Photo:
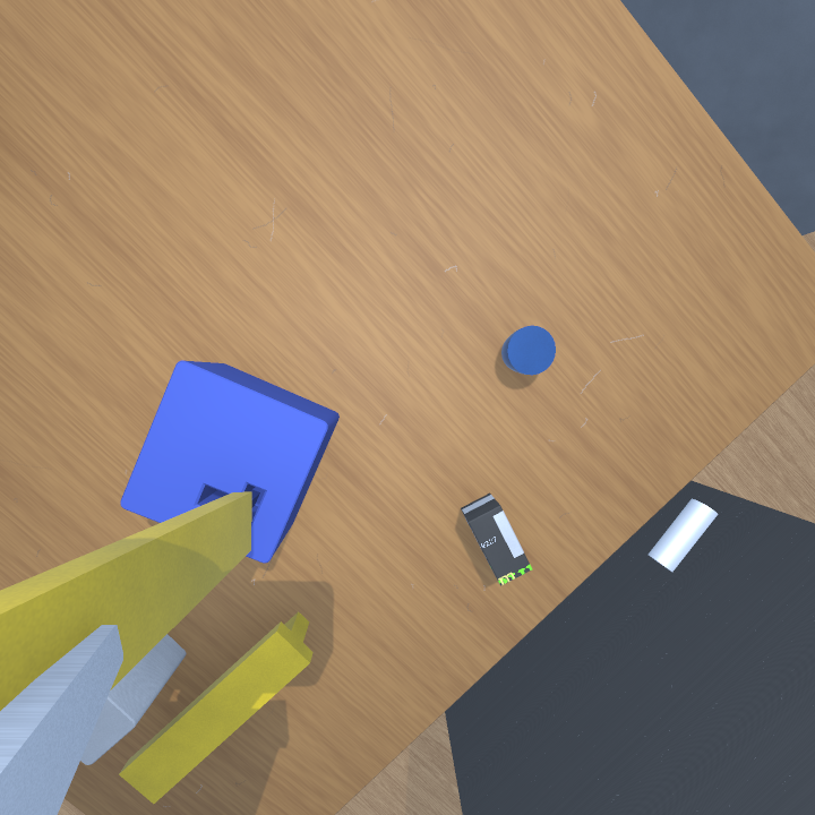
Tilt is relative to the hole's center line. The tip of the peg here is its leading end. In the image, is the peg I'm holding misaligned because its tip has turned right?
No

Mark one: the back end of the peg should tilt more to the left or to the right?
left

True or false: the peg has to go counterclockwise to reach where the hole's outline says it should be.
False.

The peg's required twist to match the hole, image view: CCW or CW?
CW

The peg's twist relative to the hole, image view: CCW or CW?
CCW

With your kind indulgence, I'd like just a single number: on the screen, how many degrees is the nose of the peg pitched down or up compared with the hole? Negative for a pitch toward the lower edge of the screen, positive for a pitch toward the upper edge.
-9°

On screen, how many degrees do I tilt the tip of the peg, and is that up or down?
9°, up

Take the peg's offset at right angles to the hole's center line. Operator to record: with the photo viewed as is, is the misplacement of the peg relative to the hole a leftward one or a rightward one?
Rightward

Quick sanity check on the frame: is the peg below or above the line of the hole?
Below

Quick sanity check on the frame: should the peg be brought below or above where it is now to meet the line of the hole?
Above

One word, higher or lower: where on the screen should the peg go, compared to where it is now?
higher
